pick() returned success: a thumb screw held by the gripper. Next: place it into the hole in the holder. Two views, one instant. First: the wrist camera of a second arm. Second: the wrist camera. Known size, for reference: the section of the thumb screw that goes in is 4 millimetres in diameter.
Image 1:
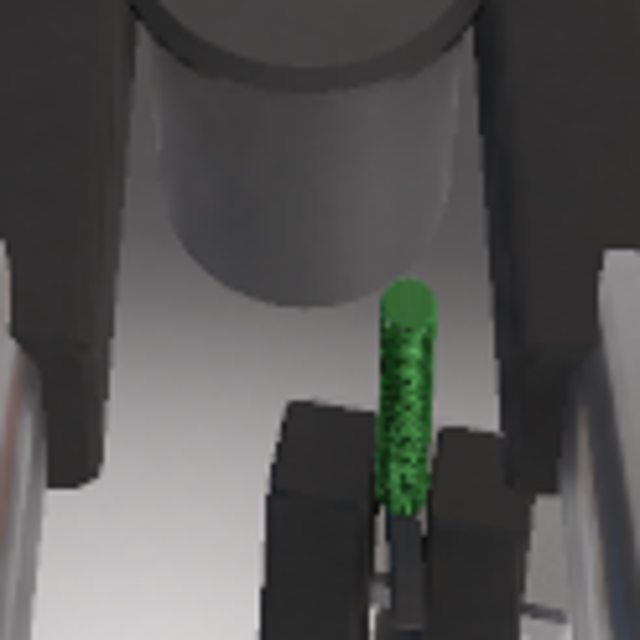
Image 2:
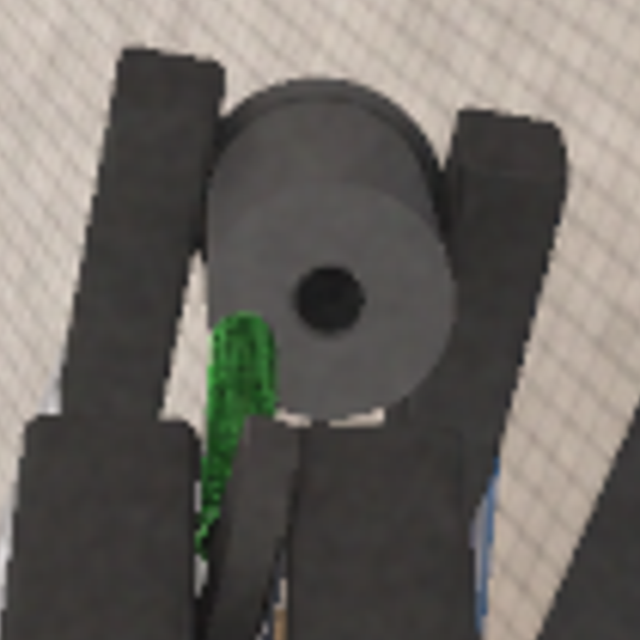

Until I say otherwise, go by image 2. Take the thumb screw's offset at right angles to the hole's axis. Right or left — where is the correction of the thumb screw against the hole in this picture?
Right

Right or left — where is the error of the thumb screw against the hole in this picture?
Left

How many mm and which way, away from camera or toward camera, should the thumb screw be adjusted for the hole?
6.0 mm away from the camera.
